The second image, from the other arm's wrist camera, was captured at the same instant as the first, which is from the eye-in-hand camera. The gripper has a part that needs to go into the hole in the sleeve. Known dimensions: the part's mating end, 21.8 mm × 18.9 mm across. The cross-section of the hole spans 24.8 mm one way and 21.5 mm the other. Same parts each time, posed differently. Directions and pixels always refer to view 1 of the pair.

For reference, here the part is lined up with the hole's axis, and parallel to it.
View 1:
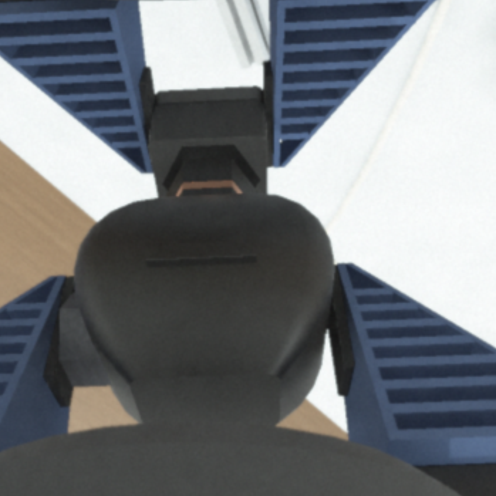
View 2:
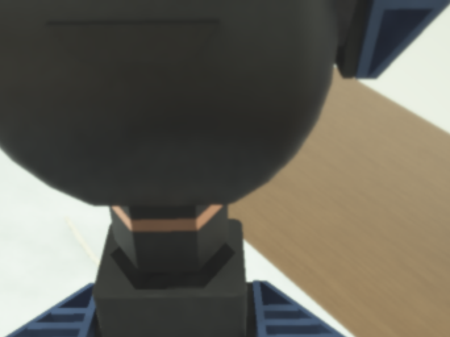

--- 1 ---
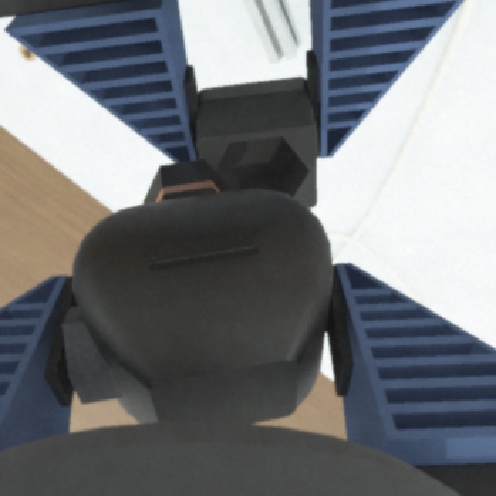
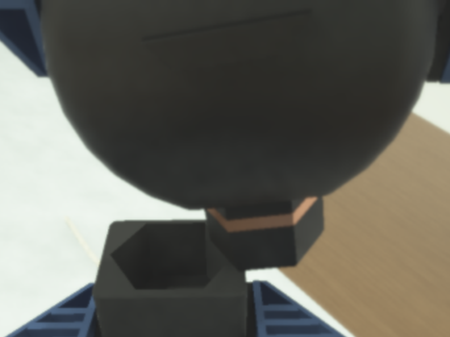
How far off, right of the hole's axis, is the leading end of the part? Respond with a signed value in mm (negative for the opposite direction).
-18.3

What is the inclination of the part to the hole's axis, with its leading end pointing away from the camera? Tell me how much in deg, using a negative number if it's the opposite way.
1

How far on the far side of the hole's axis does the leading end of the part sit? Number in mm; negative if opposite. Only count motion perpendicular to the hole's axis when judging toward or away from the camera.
2.5

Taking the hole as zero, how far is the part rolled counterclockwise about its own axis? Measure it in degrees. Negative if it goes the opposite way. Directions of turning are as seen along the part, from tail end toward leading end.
-4

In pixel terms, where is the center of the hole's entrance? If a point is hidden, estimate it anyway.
[259, 176]

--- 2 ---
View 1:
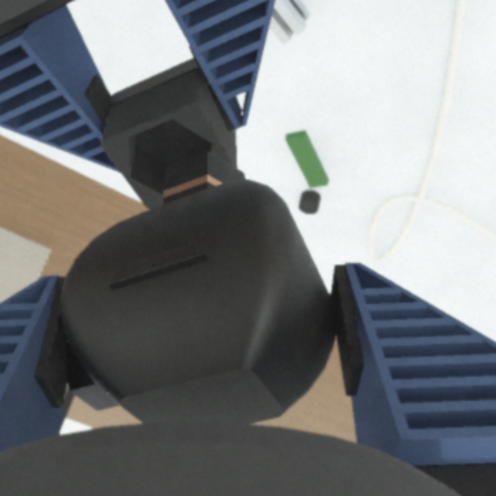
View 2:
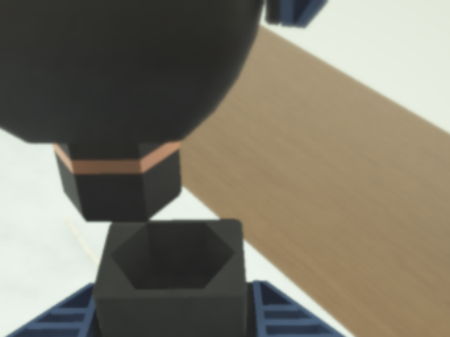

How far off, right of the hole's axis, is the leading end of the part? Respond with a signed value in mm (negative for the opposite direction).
8.6

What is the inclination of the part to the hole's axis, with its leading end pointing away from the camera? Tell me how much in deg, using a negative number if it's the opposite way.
-2

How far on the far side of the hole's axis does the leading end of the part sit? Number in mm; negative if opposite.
-2.0

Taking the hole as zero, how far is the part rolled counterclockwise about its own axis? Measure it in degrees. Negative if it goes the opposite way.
0

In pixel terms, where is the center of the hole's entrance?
[171, 161]

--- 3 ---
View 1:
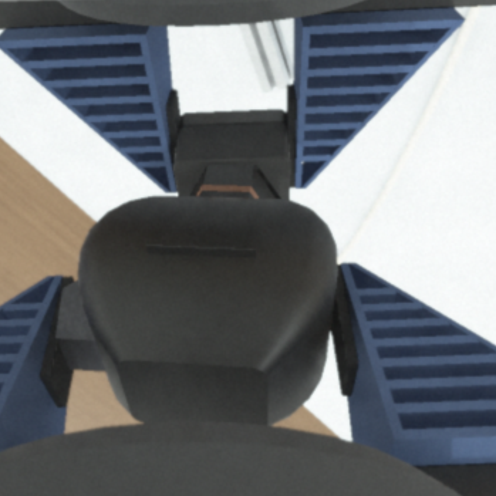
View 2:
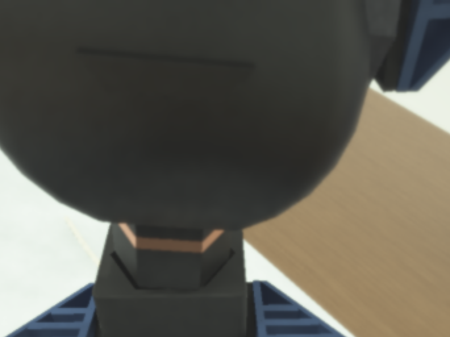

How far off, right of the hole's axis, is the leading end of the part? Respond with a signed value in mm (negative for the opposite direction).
-0.2

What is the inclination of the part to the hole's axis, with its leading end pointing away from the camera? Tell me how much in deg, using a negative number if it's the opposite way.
2

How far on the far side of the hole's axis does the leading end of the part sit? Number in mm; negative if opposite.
-2.6

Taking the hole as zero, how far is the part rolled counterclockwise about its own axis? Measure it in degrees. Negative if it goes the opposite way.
0

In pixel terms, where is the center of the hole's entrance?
[233, 201]

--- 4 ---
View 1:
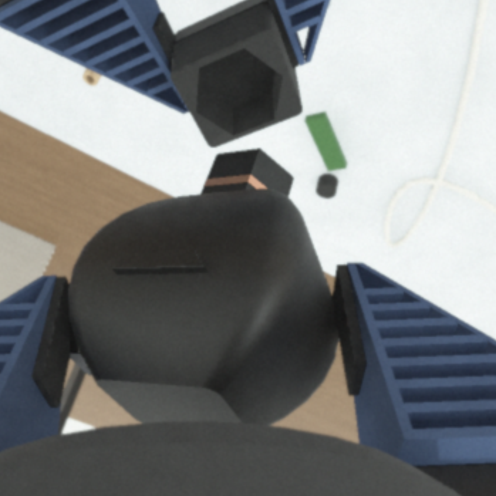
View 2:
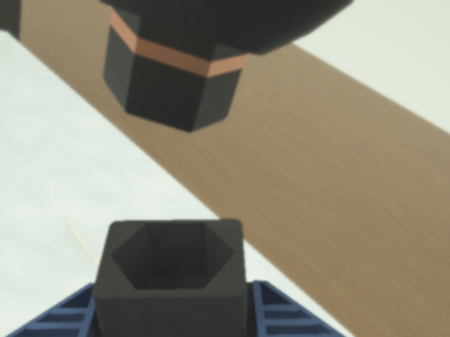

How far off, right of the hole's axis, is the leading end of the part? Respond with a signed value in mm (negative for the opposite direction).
2.3

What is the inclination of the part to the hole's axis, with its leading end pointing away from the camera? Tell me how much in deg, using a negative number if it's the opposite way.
-6

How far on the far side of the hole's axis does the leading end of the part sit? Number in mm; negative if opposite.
7.0

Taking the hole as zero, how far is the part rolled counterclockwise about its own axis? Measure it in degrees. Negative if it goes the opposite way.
-3

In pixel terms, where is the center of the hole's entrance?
[238, 94]

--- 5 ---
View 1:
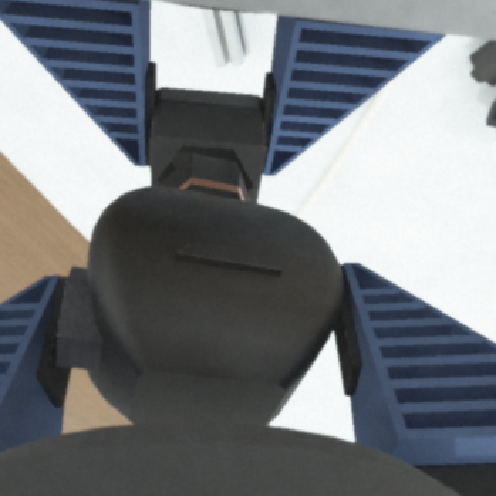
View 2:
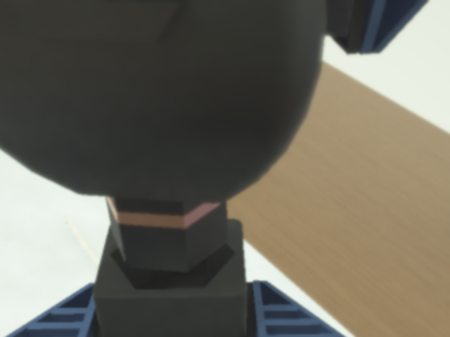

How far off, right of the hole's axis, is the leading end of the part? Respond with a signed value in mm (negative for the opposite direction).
0.2

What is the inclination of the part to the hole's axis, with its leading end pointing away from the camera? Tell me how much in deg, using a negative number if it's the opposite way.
0

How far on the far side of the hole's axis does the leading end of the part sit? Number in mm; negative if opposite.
-2.9

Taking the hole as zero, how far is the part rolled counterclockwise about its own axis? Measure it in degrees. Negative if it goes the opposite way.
-9

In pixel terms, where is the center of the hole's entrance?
[205, 182]
